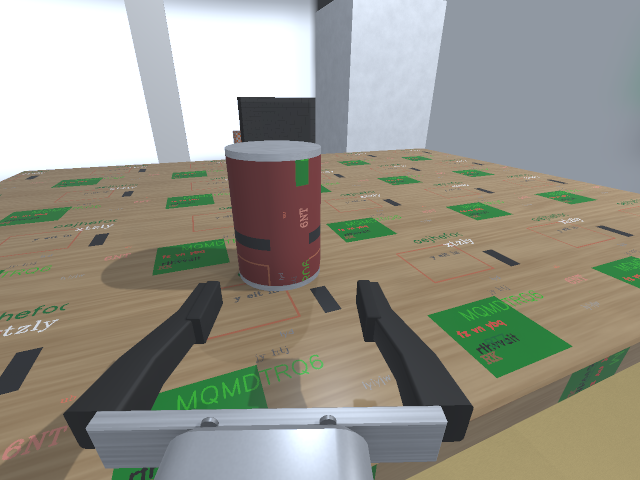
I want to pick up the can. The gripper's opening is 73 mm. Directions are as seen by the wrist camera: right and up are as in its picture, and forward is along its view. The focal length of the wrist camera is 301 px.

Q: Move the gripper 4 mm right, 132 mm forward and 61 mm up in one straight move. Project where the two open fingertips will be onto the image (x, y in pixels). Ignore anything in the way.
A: (269, 206) and (344, 206)

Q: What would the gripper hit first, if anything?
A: The can
